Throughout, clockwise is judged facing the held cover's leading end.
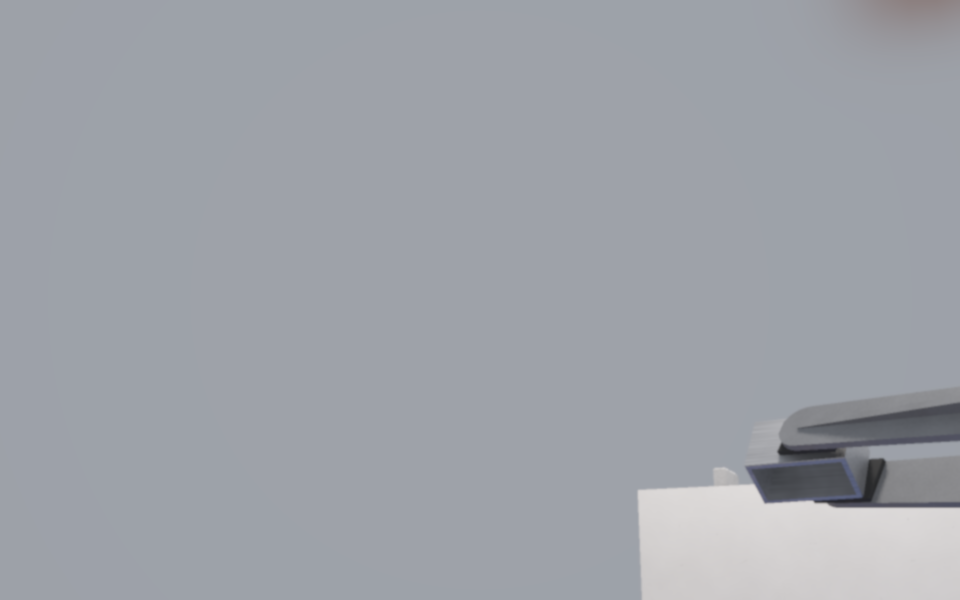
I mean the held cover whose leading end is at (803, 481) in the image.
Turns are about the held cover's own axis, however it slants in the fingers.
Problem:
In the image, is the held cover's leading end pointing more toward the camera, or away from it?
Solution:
toward

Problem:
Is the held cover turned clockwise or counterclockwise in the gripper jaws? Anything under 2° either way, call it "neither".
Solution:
clockwise
